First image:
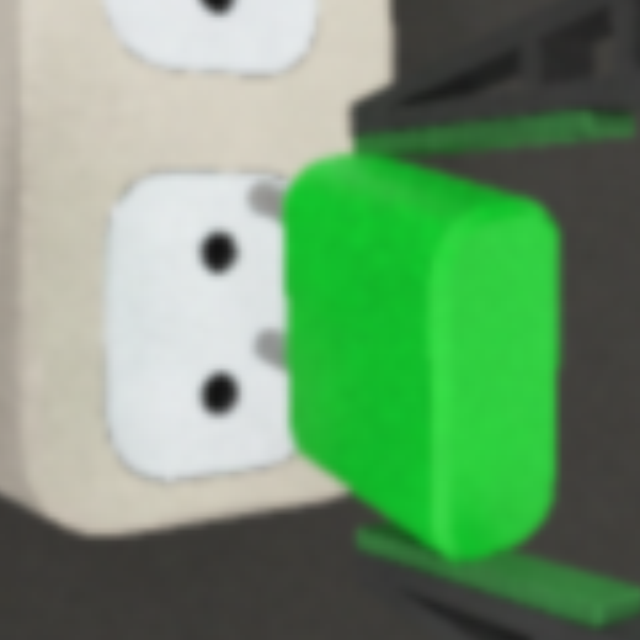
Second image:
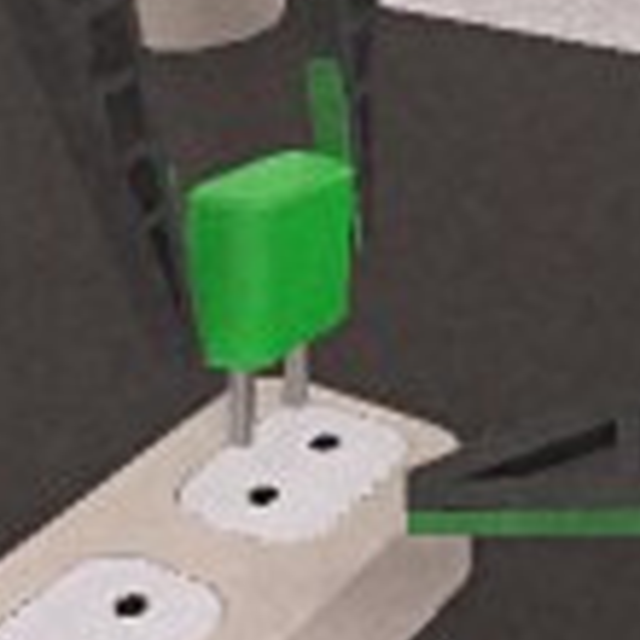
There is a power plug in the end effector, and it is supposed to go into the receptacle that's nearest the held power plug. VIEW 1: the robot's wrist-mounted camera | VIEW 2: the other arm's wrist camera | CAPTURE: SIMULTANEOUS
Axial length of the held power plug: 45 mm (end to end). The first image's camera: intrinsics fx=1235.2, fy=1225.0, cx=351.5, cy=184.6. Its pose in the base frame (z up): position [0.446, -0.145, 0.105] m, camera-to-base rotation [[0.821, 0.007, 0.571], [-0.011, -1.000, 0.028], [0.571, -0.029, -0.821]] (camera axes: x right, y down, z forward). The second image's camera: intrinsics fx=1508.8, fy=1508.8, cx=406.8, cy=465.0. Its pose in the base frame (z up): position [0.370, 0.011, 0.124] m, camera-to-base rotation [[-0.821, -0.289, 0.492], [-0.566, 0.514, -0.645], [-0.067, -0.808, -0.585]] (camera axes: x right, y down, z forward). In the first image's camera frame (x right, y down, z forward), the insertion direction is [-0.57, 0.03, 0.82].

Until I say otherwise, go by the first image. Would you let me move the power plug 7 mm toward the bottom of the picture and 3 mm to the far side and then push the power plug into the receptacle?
Not yet. Swing the power plug's back end 13° toward the top of the picture, pivoting on its tip. Twist it 10° clockwise, as seen from its back end. Then make that move, and push it straight in.

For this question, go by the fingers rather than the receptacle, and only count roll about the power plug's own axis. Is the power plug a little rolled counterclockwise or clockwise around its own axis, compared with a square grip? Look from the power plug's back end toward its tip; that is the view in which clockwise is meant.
Counterclockwise
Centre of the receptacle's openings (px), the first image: (219, 322)
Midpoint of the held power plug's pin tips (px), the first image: (263, 270)
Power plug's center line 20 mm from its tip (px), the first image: (355, 315)
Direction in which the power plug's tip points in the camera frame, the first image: [-0.56, -0.19, 0.81]
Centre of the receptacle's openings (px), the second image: (294, 468)
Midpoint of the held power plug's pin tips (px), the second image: (268, 424)
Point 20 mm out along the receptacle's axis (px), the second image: (282, 378)
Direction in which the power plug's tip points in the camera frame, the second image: [-0.06, 0.90, 0.43]
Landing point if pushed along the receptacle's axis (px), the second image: (278, 493)
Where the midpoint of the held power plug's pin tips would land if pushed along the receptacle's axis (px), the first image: (204, 267)

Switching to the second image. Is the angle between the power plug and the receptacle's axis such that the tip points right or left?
Left
